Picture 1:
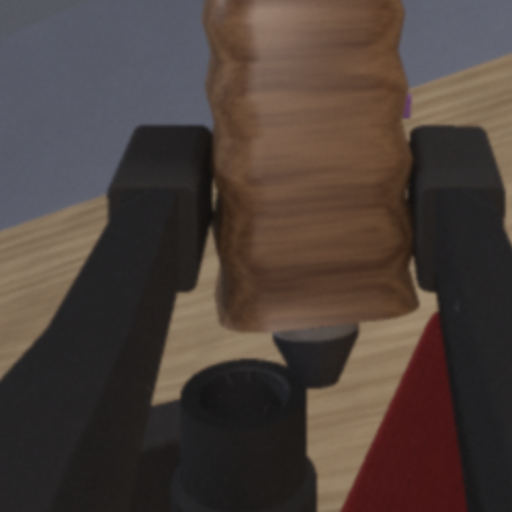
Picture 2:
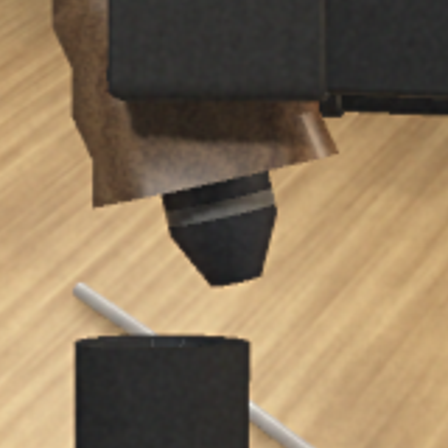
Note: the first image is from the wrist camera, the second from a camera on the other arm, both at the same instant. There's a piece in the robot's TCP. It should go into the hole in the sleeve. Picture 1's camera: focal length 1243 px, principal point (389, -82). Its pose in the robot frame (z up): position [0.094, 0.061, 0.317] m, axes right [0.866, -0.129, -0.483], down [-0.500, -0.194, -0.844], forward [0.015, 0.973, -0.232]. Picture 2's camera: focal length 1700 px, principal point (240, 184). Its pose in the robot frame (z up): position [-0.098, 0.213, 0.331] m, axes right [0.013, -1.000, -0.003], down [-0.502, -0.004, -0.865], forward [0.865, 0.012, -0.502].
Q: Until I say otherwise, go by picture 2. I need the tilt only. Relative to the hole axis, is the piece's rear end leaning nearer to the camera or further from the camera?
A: Nearer

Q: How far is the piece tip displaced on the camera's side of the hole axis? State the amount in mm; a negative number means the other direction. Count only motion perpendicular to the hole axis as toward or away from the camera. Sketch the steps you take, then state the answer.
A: Picture 2: tip at (236, 281), hole at (162, 341)
Picture 1: tip at (318, 381), hole at (244, 392)
Let g be the gap along the axis, d the offset away from picture 2's camera, and s the offset to the right in picture 2
s ≈ 7.8 mm
In picture 2 it looks 6.5 mm out along the axis: 1.0 g + 0.09 d = 6.5
In picture 1 it looks 10.1 mm across the axis (right is positive): 1.0 d + 0.05 s = 10.1
Solving: g = 5.6 mm, d = 9.7 mm
Answer: -9.7

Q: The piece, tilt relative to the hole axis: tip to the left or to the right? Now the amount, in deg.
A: 13° right
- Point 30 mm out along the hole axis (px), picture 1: (243, 195)
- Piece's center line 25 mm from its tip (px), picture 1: (309, 198)
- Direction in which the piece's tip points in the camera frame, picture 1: [0.05, 1.00, -0.02]
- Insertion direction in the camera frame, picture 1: [-0.02, 0.98, 0.19]
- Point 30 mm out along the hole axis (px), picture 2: (163, 50)
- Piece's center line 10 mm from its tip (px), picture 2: (216, 191)
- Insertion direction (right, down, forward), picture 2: [0.00, 1.00, 0.00]
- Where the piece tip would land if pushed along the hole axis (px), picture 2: (236, 333)
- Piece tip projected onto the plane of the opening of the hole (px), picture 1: (317, 419)
